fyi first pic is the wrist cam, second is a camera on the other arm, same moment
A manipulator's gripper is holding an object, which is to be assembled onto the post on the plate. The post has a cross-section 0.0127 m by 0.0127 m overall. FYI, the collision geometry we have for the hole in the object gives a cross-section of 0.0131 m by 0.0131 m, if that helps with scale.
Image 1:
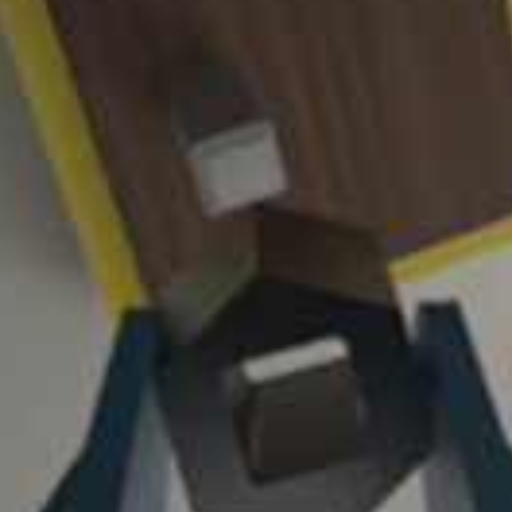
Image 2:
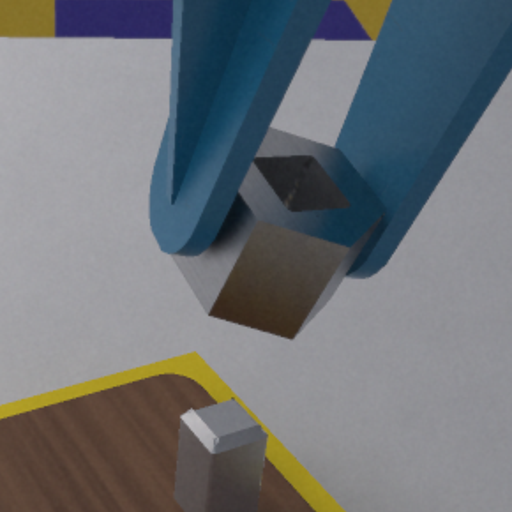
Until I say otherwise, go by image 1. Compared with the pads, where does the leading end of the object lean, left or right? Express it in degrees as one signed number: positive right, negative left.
-2
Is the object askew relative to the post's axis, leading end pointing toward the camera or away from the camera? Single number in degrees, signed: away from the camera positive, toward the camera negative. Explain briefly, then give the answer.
Leading end at (287, 317)
20 mm back along its center line: (295, 402)
If it were straight, that would be at (338, 439)
The difference has a component of 43.7 px toward the camera
At about 7.3 px/mm, that's 43.7 / 7.3 = 6.0 mm
Its back end leans asin(6.0 / 20) = 17° that way, so its leading end points away from the camera
Final answer: 17
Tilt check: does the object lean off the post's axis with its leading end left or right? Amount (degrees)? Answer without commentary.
Right, 7°
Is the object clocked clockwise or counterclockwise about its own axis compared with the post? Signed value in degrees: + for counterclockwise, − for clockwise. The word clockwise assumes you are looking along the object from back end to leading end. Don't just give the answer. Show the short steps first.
Across its leading end, its midline runs from (181, 347) to (392, 287)
Matched to the post, that would run from (181, 347) to (392, 287)
So it's rolled about 0°
Final answer: 0
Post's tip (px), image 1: (241, 175)
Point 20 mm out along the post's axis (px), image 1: (276, 255)
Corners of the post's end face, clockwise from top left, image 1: (198, 157), (266, 133), (282, 192), (215, 216)
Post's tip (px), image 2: (224, 417)
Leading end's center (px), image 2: (249, 276)
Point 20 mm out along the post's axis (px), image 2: (234, 332)
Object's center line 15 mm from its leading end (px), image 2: (283, 214)
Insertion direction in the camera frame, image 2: [-0.02, 0.83, 0.56]
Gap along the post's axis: 31.4 mm
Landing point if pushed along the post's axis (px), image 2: (233, 414)
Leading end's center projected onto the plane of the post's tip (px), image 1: (228, 180)
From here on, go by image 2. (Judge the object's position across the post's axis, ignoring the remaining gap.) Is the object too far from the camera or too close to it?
Too far from the camera, by 1.2 mm.
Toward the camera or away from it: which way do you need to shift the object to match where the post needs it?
Toward
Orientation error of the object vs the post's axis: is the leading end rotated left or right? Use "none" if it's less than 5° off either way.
Left
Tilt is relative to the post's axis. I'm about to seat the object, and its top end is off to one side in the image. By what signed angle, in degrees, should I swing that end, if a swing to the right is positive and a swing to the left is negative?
-17°
